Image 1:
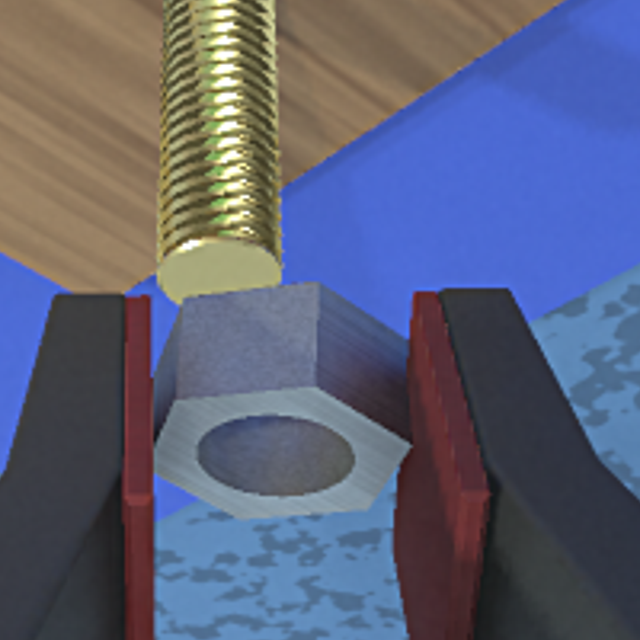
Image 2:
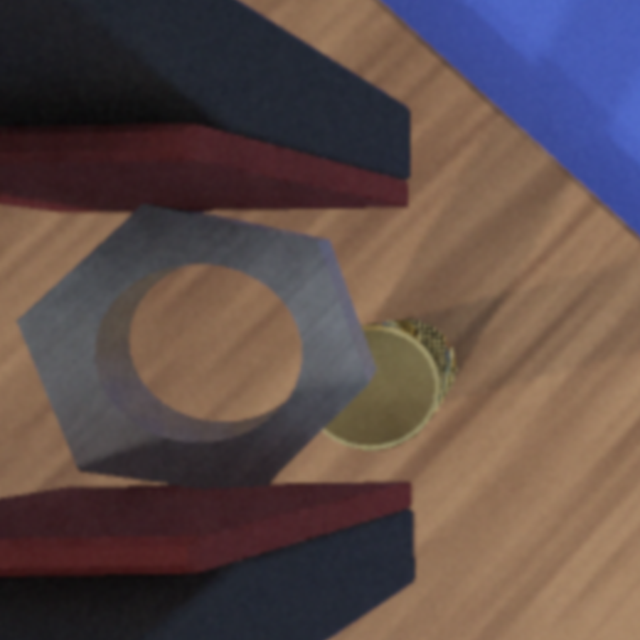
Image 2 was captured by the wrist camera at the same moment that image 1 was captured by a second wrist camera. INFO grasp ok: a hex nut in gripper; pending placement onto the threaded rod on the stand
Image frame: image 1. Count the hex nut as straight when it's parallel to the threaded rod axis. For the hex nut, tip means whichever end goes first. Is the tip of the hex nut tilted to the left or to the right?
The tip is tilted to the right.
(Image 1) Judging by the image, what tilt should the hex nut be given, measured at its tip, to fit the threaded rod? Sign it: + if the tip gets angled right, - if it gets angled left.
-4°
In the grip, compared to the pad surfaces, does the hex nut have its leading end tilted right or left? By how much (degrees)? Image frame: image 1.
5 deg right
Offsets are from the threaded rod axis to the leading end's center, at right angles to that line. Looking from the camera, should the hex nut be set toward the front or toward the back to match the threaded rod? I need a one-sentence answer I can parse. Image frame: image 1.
It should be set toward the back.
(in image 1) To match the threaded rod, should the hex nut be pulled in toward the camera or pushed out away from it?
Pushed out
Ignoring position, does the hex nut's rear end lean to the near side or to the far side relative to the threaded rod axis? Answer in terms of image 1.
far side
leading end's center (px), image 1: (280, 353)
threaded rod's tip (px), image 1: (219, 279)
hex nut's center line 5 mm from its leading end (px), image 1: (277, 413)
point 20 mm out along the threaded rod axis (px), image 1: (219, 501)
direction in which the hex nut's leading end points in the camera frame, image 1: [0.09, -0.84, 0.54]
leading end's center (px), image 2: (225, 340)
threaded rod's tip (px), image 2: (372, 387)
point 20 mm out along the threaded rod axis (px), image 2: (341, 407)
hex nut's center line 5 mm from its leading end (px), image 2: (211, 348)
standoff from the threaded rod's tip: 0.0125 m
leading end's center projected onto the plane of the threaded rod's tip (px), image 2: (259, 336)
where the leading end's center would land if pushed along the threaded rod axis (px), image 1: (277, 216)
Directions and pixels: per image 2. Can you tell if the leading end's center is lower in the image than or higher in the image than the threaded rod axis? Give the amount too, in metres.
0.0041 m higher
